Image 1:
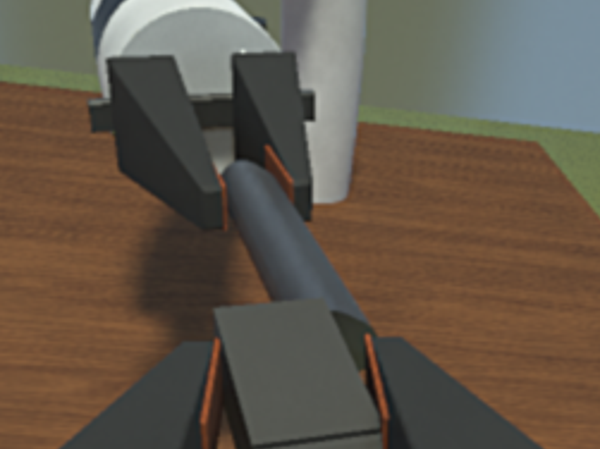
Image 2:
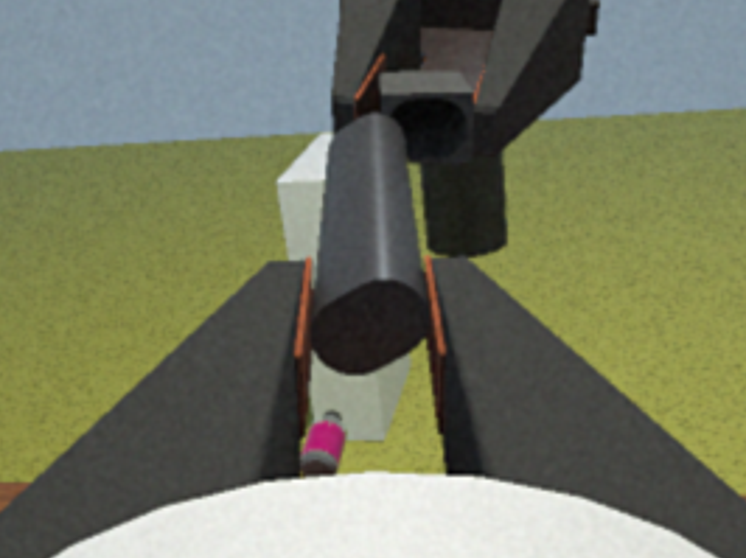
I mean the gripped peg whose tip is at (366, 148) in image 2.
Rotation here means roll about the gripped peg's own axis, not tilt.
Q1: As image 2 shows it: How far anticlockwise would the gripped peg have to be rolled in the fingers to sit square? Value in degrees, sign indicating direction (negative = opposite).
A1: -31
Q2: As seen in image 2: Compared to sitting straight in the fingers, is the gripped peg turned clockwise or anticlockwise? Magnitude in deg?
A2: anticlockwise, 31°
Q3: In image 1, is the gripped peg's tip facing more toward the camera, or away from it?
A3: toward
